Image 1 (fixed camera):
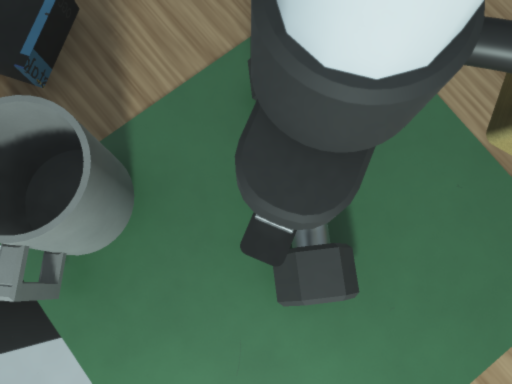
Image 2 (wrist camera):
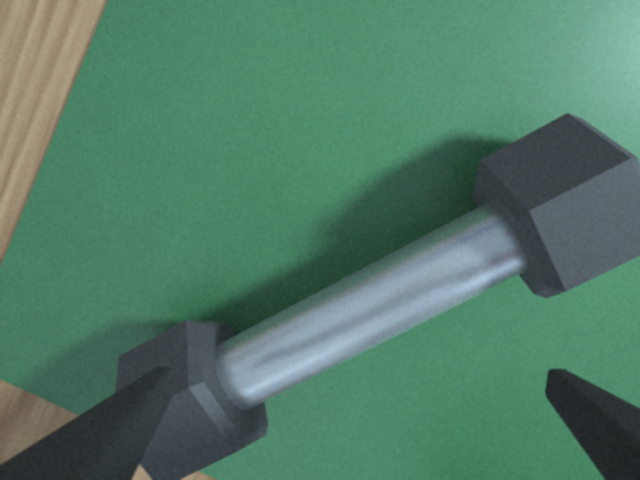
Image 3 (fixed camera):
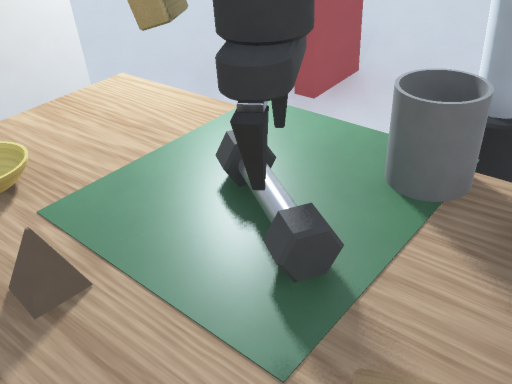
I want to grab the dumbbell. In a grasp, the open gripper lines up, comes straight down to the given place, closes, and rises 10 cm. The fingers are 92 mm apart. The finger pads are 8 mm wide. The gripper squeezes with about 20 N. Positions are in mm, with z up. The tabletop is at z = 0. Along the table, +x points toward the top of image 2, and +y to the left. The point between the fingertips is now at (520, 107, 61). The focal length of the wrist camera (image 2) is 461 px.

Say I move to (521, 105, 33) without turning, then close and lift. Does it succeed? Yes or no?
No

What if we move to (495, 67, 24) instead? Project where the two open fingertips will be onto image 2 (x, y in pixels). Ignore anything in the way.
(330, 386) and (603, 387)

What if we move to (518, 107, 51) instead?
(185, 366) and (528, 368)

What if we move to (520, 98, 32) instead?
(232, 328) and (532, 330)

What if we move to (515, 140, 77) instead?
(0, 442) and (423, 444)
